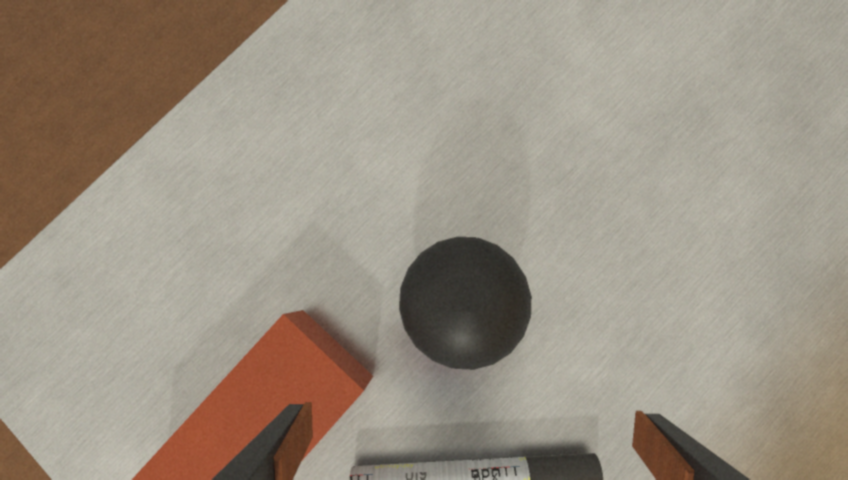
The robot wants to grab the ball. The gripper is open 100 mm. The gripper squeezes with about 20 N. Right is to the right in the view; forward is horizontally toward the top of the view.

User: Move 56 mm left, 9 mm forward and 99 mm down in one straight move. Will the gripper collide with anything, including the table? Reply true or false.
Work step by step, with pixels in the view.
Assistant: Path of the gripper's tip: (471, 423) to (354, 346)
Height above the table: 123 mm to 24 mm
After 76 mm, a finger hits the ball at (486, 354).
Answer: true
